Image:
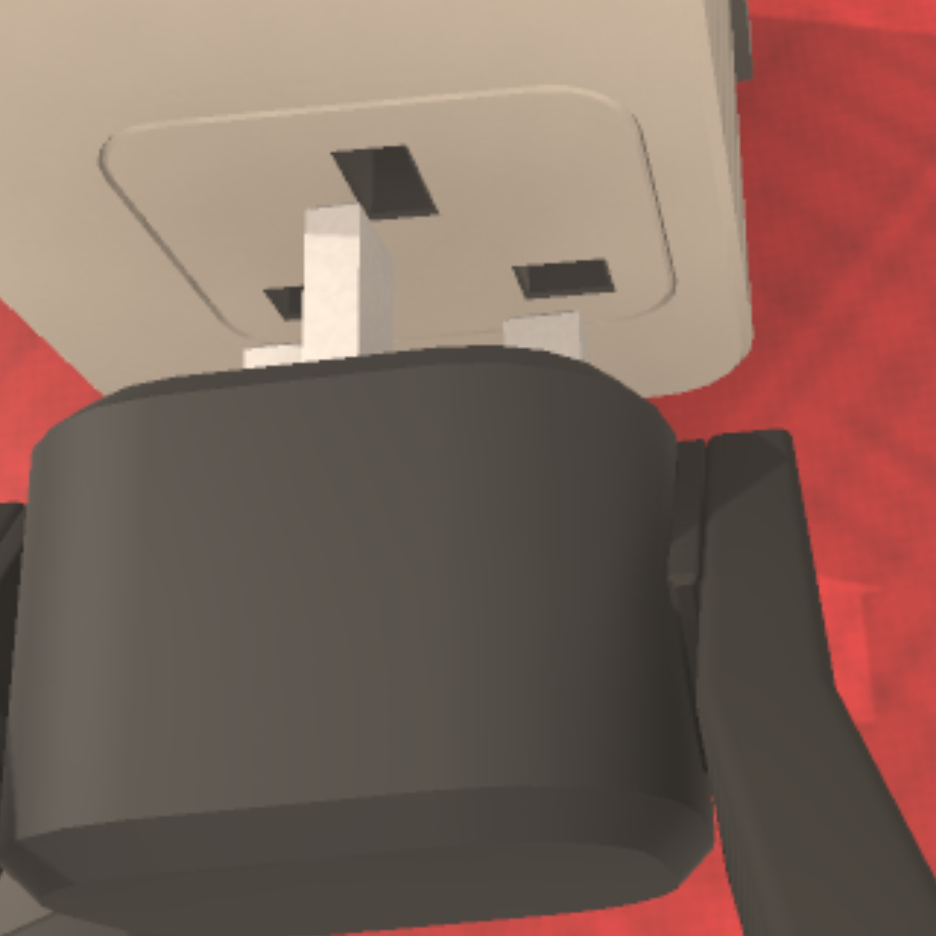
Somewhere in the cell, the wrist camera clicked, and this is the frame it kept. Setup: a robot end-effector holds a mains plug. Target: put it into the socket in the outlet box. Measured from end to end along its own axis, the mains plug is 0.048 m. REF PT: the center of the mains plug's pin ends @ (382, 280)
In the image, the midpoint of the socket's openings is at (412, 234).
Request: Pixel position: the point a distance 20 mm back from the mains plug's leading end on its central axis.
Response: (381, 515)
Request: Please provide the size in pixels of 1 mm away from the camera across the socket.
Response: 6.4
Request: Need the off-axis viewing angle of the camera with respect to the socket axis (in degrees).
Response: 59
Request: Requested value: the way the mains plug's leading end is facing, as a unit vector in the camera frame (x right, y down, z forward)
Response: [-0.08, -0.94, 0.35]
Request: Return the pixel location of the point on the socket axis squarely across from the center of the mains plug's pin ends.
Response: (411, 307)
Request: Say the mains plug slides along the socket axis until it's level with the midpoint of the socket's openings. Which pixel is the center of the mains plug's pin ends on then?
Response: (383, 206)
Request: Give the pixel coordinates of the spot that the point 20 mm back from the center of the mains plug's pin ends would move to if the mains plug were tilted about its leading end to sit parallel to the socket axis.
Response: (378, 516)
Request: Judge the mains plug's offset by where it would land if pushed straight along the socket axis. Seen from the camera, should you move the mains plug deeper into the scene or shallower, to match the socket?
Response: Deeper
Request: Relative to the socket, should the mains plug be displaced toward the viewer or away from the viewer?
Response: Away from the viewer
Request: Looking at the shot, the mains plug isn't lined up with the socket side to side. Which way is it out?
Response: Left
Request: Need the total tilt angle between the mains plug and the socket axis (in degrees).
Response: 1
